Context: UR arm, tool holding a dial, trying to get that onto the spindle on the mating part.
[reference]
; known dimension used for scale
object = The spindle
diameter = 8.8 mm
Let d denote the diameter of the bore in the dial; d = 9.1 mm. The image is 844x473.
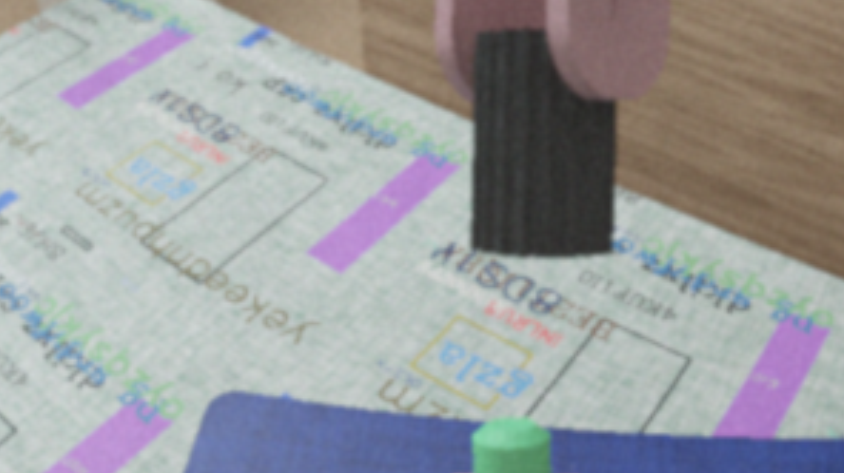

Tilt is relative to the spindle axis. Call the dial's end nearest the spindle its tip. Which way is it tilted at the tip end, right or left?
left

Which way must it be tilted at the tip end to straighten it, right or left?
right
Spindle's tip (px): (511, 424)
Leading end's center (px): (542, 251)
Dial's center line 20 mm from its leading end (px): (545, 71)
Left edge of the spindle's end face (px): (485, 424)
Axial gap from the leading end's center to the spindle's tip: 20 mm
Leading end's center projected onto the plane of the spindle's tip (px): (548, 426)
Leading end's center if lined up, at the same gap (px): (504, 250)
